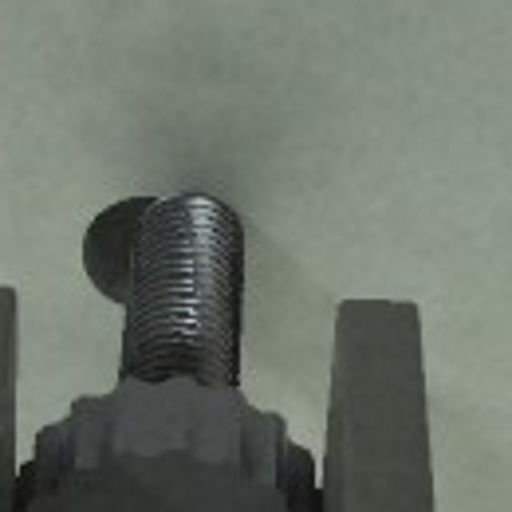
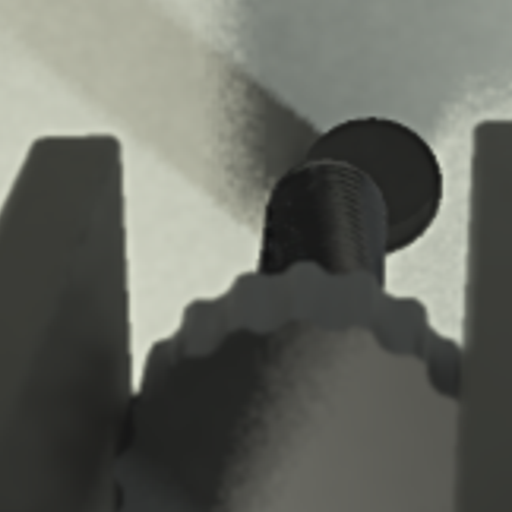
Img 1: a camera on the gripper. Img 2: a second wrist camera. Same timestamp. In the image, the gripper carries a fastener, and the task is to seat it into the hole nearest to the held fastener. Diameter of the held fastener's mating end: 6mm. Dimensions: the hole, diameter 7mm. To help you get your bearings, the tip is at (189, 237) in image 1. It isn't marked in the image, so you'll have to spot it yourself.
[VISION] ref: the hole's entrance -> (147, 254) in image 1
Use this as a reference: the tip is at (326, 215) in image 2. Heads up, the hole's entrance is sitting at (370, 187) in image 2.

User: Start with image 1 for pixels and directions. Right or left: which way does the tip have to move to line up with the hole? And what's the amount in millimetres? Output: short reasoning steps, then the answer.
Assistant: Tip at (189, 237), hole at (147, 254)
Gap along the axis ≈ 0.2 mm
Pushed straight in, it lands at (189, 236)
Its miss has a component of 39.8 px right
Scale that way ≈ 19.02 px/mm
Offset = 39.8 / 19.02 = 2.1 mm
Final answer: Left, 2.1 mm
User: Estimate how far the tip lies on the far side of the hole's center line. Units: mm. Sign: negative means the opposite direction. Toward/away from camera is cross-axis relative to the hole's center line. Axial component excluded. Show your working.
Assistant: Image 1: tip at (189, 237), hole at (147, 254)
Image 2: tip at (326, 215), hole at (370, 187)
Let g be the gap along the axis, d the offset away from image 1's camera, and s the offset to the right in image 1
s ≈ 2.1 mm
In image 1 it looks -1.1 mm out along the axis: 0.51 g + 0.86 d - 0.01 s = -1.1
In image 2 it looks 1.4 mm out along the axis: 0.34 g - 0.94 d + 0.05 s = 1.4
Solving: g = 0.1 mm, d = -1.3 mm
Final answer: -1.3
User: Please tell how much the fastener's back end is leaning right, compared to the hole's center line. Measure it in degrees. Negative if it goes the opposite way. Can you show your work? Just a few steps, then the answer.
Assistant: Tip at (189, 237)
20 mm back along its center line: (173, 450)
If it were straight, that would be at (171, 451)
The difference has a component of 1.6 px right
At about 21.11 px/mm, that's 1.6 / 21.11 = 0.1 mm
Its back end leans asin(0.1 / 20) = 0° that way
Final answer: 0
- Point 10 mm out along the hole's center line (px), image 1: (137, 356)
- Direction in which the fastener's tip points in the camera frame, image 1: [0.08, -0.61, 0.79]
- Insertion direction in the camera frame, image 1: [0.09, -0.61, 0.79]
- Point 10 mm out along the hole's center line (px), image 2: (366, 263)
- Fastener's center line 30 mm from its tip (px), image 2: (299, 488)
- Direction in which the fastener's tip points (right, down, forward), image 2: [-0.06, -0.15, 0.99]
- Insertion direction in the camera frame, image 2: [-0.06, -0.14, 0.99]
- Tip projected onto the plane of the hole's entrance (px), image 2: (326, 214)
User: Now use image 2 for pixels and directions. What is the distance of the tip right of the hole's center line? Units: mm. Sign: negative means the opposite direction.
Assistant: -2.0
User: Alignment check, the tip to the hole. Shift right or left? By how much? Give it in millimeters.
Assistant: Right, 2.0 mm
